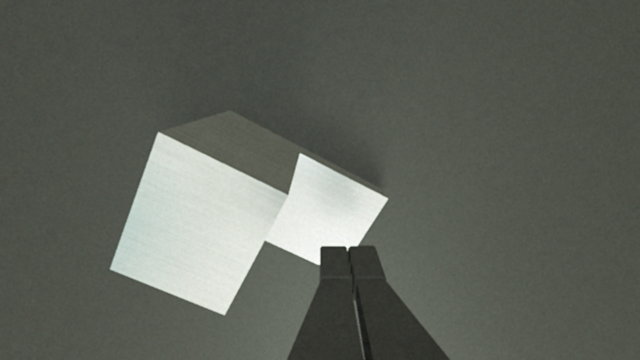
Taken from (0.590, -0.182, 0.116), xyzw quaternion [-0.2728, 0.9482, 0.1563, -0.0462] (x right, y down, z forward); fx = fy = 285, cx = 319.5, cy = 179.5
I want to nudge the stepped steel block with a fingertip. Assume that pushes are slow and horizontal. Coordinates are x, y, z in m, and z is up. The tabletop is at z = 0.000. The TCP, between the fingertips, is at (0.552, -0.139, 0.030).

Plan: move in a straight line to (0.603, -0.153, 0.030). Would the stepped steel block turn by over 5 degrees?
Yes.
